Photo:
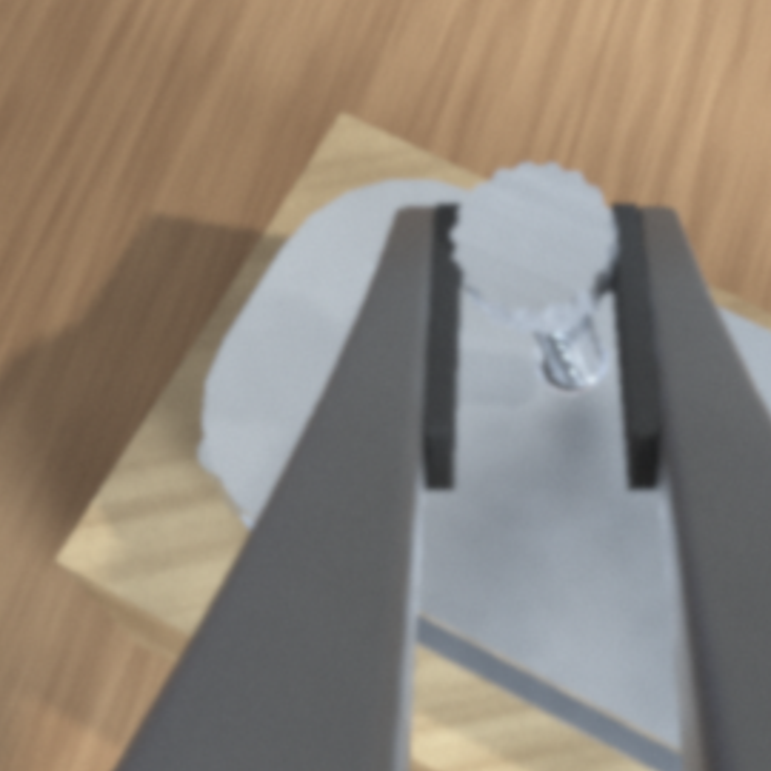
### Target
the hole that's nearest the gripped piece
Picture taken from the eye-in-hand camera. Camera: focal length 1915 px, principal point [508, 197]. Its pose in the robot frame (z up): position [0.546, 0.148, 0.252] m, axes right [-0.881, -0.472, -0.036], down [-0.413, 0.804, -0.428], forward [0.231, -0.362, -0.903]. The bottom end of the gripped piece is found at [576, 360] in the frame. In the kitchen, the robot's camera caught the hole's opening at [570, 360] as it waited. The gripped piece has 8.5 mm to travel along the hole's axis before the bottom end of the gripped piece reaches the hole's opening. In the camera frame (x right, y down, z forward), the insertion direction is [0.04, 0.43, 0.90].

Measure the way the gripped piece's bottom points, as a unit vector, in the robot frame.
[-0.09, -0.07, -0.99]
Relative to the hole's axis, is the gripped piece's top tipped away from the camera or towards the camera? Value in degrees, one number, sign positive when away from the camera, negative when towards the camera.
-1
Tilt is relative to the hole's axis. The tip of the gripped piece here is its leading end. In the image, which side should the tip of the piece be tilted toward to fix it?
Left
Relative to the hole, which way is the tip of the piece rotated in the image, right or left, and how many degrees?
Right, 6 degrees
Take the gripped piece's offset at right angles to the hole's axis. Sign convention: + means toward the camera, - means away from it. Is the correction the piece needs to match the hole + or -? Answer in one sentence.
The correction is -.
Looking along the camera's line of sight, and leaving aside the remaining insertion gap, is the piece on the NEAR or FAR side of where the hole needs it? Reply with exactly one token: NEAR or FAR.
NEAR
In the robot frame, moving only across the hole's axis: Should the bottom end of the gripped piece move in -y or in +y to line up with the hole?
-y
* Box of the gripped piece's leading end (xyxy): [548, 334, 603, 387]
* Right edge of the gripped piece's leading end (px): [604, 359]
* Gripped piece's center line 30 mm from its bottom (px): [537, 249]
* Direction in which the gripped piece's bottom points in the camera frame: [0.15, 0.41, 0.90]
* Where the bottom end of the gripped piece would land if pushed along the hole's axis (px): [576, 388]
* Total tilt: 7 degrees
